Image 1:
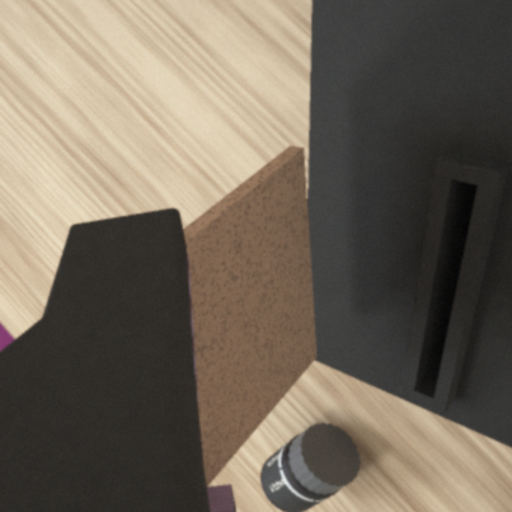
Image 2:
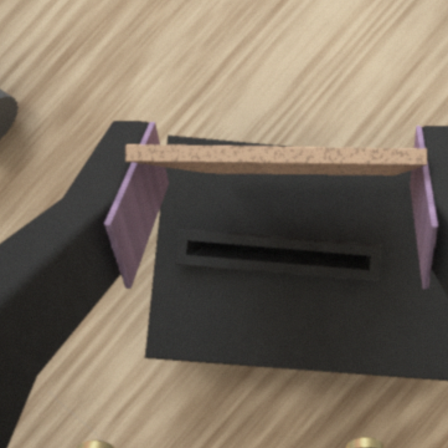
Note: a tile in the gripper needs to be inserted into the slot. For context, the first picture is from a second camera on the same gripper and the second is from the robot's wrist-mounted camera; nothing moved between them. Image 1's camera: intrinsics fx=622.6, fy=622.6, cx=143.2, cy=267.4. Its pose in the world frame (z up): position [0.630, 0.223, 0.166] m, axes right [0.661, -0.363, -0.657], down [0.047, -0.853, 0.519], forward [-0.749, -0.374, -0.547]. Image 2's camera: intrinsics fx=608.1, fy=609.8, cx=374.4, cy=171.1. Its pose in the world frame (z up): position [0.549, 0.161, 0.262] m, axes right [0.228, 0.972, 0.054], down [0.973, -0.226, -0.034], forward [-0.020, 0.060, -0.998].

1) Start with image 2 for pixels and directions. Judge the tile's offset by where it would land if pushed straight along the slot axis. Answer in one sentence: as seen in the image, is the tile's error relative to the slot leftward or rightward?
Its error is rightward.
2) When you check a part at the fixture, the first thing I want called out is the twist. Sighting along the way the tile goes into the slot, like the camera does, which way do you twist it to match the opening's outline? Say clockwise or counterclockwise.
clockwise
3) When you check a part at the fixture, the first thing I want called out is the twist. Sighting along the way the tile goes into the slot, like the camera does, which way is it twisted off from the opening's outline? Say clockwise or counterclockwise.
counterclockwise
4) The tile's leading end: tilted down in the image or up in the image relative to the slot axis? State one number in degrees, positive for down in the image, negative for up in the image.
0
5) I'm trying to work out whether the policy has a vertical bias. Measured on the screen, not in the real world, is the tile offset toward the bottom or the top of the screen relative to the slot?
Top
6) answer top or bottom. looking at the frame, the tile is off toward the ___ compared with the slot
top
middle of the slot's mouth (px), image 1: [441, 302]
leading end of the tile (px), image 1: [305, 261]
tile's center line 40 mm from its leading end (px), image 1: [211, 355]
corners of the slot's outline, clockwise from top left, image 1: [451, 179], [478, 185], [433, 399], [414, 390]
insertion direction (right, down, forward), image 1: [0.66, -0.52, 0.55]
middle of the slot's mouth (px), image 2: [279, 255]
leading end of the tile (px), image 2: [302, 169]
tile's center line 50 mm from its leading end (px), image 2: [290, 161]
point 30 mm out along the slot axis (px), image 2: [269, 265]
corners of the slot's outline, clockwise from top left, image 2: [187, 240], [371, 255], [369, 270], [185, 255]
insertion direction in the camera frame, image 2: [-0.05, 0.03, 1.00]
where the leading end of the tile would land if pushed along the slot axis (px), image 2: [304, 170]
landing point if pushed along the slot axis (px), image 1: [323, 243]
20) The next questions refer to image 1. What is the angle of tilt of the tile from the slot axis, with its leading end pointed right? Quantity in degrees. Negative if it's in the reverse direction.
0
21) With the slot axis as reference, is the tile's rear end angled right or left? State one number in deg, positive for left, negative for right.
0
